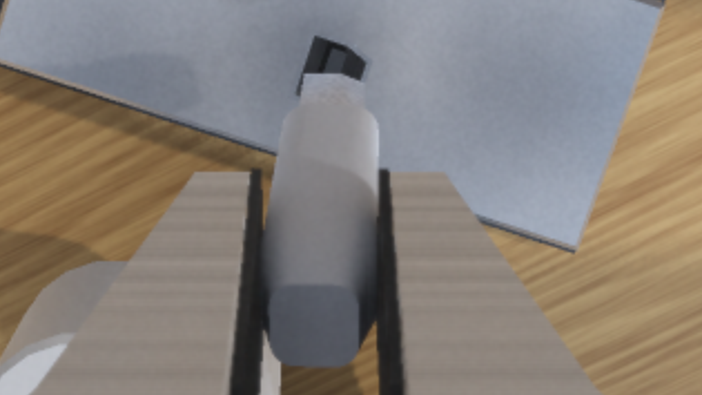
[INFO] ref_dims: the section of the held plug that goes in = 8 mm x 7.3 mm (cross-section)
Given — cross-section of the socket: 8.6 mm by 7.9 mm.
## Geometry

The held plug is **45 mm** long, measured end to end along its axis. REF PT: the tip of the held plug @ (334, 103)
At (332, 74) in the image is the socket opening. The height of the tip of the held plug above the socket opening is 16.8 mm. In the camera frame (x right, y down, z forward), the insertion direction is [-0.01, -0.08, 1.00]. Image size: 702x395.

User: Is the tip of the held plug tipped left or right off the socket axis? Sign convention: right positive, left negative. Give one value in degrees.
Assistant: 3

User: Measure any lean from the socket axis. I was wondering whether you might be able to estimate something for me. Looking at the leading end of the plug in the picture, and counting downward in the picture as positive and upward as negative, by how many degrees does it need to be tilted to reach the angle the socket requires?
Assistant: +11°

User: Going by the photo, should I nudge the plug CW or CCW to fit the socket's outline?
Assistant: Nudge it 19° CW.
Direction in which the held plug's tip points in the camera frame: [0.04, -0.27, 0.96]
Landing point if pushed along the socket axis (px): (332, 73)
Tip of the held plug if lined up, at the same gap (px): (334, 104)
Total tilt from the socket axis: 12°
